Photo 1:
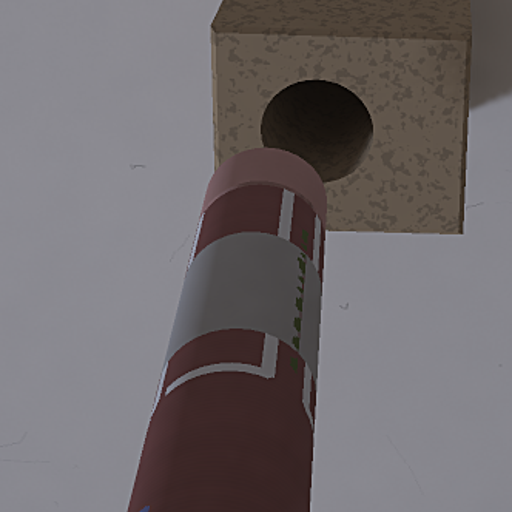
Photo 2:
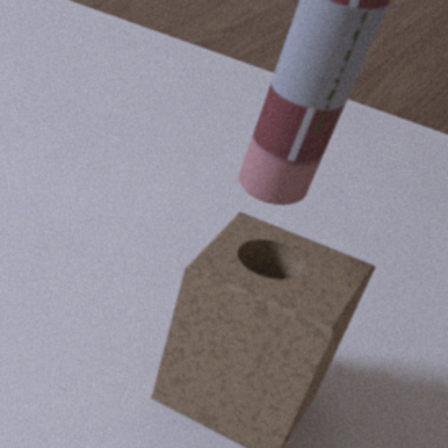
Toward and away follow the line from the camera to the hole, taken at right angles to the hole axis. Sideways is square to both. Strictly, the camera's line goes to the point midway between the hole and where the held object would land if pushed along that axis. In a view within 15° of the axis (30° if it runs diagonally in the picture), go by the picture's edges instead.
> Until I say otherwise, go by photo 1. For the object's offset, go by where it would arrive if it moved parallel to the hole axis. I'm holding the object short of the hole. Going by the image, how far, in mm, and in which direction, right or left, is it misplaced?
4.5 mm, left

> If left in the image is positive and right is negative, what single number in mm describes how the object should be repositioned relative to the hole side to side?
-4.5 mm

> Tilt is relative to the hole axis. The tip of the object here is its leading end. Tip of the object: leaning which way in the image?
Left

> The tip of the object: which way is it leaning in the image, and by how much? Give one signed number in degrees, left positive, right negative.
3°

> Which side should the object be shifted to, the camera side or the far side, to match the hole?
The camera side, 2.6 mm.

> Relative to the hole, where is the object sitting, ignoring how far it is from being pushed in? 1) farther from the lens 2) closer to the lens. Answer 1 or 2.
1
